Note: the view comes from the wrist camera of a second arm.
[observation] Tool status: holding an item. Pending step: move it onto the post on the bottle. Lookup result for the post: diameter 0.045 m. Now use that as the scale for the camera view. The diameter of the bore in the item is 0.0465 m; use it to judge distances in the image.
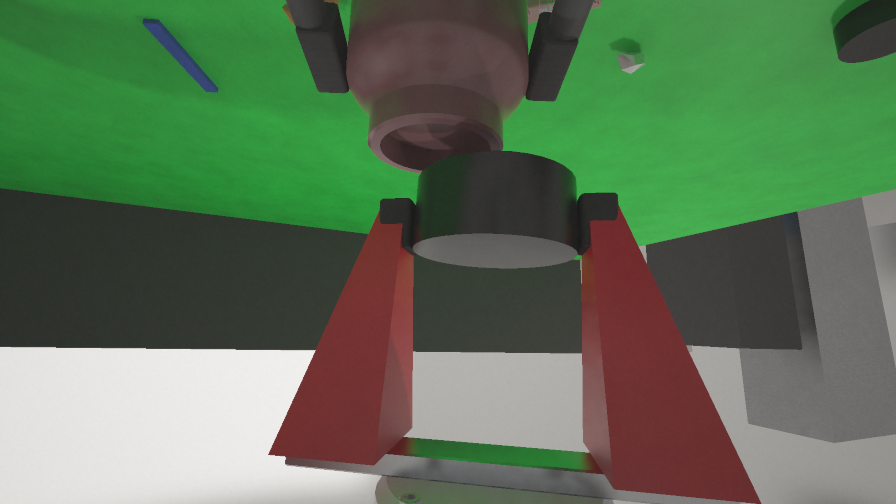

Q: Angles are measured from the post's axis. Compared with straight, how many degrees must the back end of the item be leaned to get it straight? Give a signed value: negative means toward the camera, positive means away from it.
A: +3°
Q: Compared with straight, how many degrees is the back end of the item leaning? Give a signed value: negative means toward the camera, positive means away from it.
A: -3°
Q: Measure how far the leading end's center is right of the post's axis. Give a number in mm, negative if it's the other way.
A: +20
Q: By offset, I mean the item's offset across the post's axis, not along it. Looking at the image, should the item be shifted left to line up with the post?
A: Yes
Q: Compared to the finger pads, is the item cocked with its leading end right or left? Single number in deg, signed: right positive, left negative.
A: +1
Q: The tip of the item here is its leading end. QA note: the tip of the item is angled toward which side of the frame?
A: Right
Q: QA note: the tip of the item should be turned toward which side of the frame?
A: Left
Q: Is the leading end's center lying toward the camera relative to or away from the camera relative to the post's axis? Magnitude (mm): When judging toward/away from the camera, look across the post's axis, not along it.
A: Toward, 2 mm
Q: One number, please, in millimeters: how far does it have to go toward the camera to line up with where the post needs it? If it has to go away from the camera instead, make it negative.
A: -2 mm
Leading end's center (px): (495, 186)
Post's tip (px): (435, 151)
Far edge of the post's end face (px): (439, 175)
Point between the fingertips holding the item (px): (493, 202)
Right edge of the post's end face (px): (500, 151)
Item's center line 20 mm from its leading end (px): (492, 247)
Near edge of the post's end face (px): (430, 117)
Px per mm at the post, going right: 3.0
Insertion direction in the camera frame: [0.03, -0.99, 0.16]
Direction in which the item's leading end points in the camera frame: [0.06, -0.98, 0.21]
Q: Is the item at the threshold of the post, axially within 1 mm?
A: No
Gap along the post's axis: 13 mm
